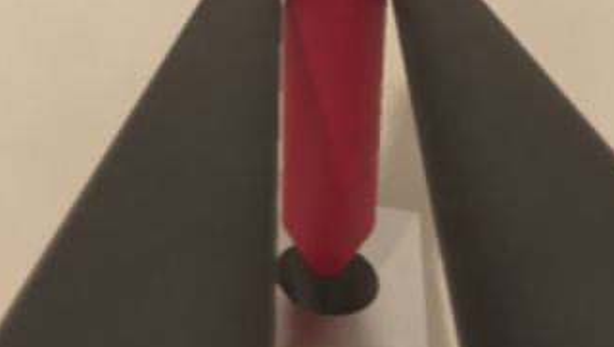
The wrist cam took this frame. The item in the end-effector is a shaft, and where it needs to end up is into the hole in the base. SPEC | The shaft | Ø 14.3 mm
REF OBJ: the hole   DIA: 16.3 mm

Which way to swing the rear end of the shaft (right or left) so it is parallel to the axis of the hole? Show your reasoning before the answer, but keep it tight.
Leading end at (327, 263)
30 mm back along its center line: (331, 97)
If it were straight, that would be at (360, 101)
The difference has a component of 29.1 px left
At about 7.02 px/mm, that's 29.1 / 7.02 = 4.1 mm
Its rear end leans asin(4.1 / 30) = 8° that way, so its leading end points right
So: right
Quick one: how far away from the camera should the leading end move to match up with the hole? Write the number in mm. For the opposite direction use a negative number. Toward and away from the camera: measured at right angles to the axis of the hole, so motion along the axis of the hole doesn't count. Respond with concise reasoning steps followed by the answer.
Leading end at (327, 263), hole at (327, 276)
Gap along the axis ≈ 0.5 mm
Pushed straight in, it lands at (326, 266)
Its miss has a component of 9.6 px away from the camera
Scale that way ≈ 4.43 px/mm
Offset = 9.6 / 4.43 = 2.2 mm
So: -2.2
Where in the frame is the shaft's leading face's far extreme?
(329, 252)
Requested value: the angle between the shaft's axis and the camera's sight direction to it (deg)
49°
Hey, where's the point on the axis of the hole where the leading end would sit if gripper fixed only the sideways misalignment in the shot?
(327, 273)
